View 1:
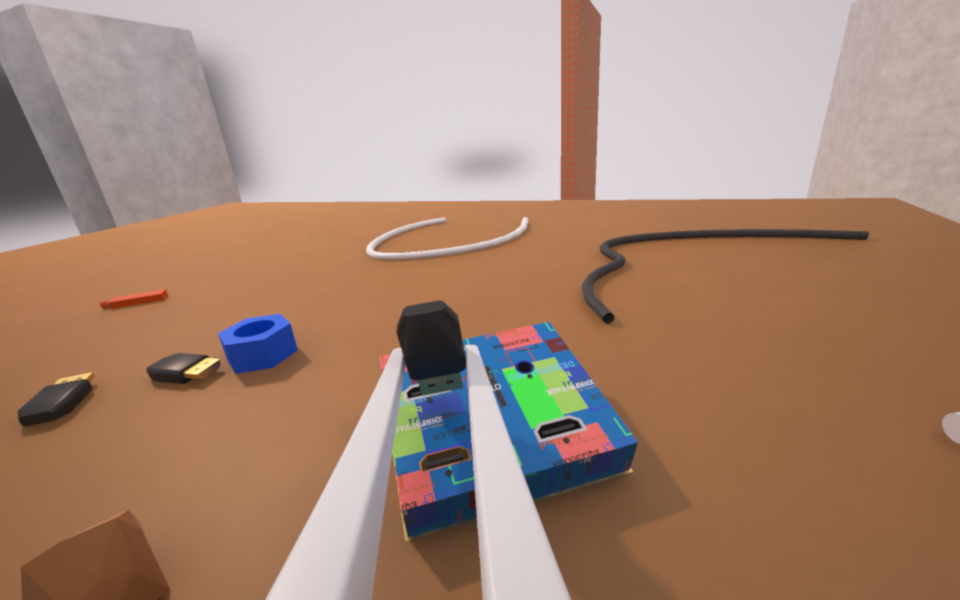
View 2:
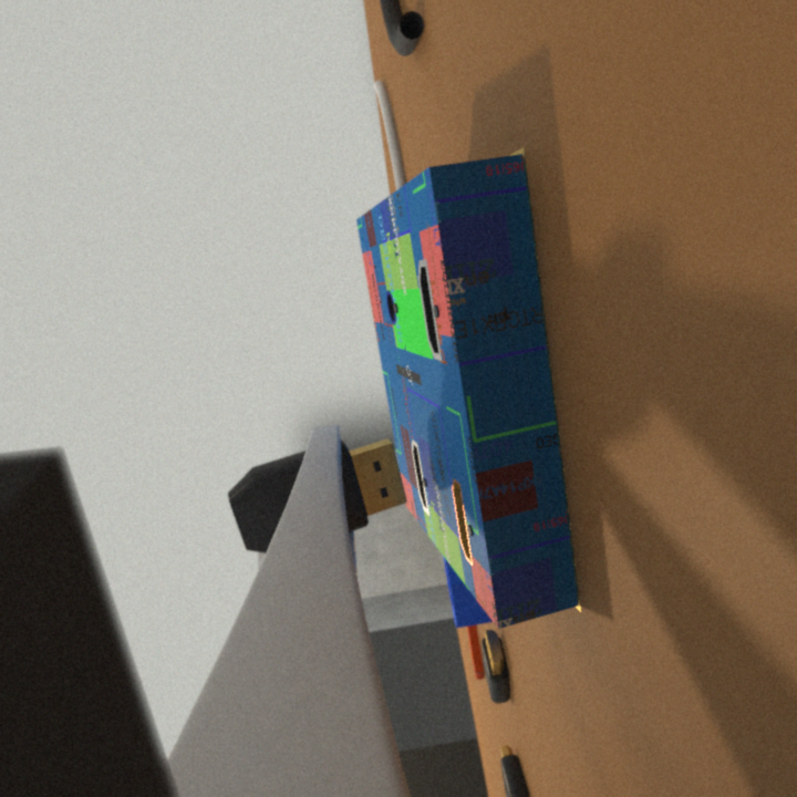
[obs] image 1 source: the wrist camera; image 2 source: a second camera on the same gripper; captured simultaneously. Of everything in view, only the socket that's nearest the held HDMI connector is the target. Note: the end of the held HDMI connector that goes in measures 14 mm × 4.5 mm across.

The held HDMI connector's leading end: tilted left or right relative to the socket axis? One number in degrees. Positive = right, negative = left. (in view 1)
5

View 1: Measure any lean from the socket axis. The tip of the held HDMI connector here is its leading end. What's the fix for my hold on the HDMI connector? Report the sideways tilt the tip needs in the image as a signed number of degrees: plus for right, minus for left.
-5°

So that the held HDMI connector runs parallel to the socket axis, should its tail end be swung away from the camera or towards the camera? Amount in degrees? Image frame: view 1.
Away, 1 degree

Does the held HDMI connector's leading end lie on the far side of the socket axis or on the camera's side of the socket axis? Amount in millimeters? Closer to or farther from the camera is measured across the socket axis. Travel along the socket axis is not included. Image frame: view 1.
Camera's side, 5.7 mm

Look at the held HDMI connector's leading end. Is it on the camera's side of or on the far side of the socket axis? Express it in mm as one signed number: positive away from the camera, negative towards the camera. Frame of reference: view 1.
-5.7

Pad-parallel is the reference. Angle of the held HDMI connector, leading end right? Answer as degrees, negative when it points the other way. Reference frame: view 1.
6

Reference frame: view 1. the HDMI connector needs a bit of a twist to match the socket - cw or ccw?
ccw

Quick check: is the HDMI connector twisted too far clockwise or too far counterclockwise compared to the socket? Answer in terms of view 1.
clockwise
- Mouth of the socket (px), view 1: [426, 389]
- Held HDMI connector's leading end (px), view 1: [442, 387]
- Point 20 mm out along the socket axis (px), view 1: [421, 346]
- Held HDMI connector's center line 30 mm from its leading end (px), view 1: [426, 318]
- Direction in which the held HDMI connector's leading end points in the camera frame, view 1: [0.11, 0.81, 0.58]
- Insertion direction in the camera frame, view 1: [0.02, 0.83, 0.56]
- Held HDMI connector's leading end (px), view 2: [397, 468]
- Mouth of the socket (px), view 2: [419, 476]
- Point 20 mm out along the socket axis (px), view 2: [330, 496]
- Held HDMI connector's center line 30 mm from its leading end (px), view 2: [256, 515]
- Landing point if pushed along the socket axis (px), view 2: [423, 462]
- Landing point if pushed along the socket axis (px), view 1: [443, 399]

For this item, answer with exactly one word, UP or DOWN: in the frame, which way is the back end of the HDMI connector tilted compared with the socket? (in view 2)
DOWN

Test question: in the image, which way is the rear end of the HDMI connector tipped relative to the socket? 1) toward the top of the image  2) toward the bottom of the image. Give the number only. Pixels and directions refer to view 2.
2
